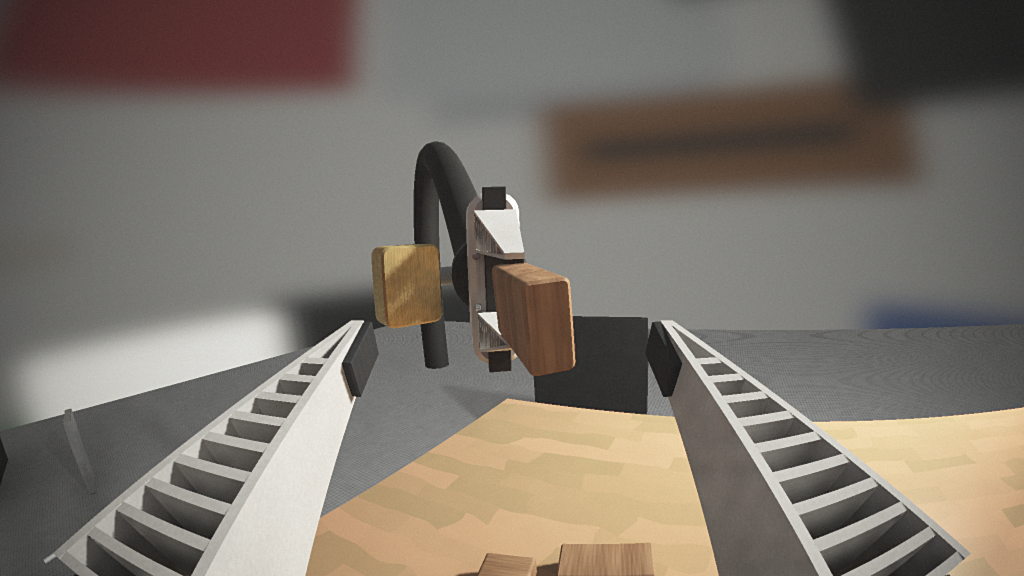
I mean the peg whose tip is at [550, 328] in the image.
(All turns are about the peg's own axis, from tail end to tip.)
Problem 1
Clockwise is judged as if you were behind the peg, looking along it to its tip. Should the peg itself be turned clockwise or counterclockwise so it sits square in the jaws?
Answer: counterclockwise
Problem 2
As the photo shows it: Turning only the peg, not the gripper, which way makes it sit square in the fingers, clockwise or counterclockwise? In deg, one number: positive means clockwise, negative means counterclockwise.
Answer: 4
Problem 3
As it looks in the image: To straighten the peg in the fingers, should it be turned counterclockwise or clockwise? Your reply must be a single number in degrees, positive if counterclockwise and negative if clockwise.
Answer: -4
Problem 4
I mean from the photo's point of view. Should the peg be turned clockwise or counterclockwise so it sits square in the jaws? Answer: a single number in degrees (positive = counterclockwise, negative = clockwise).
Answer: -4
